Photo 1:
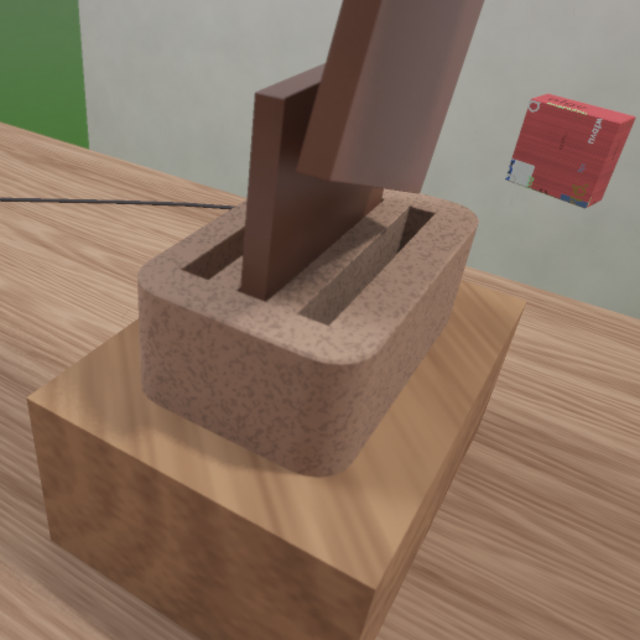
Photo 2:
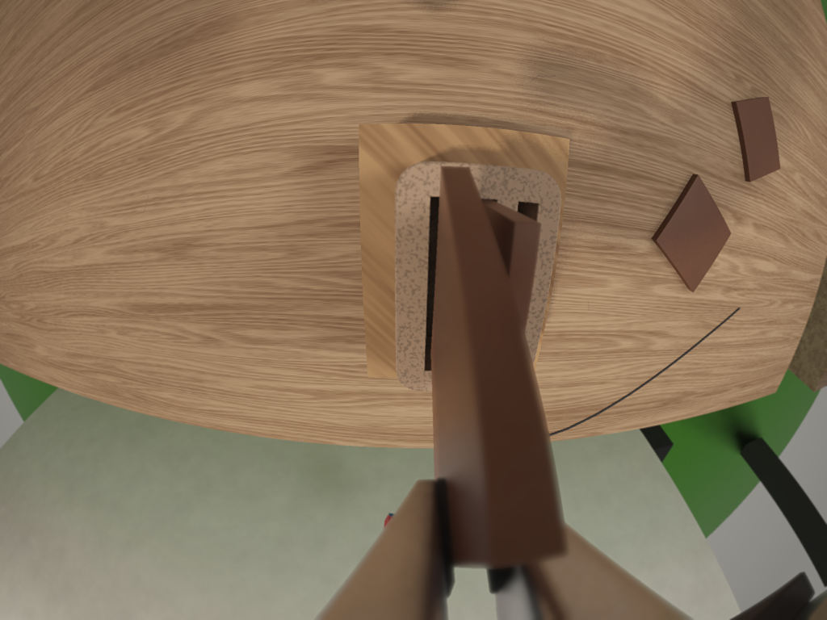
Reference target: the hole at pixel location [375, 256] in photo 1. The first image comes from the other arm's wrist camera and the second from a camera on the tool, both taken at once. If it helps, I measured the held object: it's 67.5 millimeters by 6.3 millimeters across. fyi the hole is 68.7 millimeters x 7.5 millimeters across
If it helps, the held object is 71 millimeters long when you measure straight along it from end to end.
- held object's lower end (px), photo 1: [370, 185]
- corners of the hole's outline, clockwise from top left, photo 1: [296, 313], [409, 205], [435, 212], [328, 325]
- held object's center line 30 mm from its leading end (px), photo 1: [416, 34]
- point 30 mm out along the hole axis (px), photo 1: [400, 135]
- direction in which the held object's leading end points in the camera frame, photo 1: [-0.24, 0.92, 0.31]
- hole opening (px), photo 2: [437, 292]
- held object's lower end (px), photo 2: [446, 279]
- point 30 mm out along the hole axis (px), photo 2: [445, 333]
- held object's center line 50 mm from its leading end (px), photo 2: [461, 454]
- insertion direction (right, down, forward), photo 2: [0.00, -0.42, 0.91]
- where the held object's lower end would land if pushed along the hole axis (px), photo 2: [440, 258]
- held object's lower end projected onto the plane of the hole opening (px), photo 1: [352, 277]
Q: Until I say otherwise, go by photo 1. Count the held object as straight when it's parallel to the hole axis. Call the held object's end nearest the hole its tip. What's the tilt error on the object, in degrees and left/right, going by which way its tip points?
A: 6° left
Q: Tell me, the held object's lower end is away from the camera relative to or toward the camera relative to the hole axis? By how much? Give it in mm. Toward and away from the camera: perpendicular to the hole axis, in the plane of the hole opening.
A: toward, 12 mm
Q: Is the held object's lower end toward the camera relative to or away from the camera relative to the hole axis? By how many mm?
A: toward, 12 mm
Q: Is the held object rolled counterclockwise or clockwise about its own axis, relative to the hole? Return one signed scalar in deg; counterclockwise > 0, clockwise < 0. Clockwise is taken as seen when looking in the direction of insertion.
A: +1
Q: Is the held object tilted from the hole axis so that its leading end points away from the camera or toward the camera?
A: toward
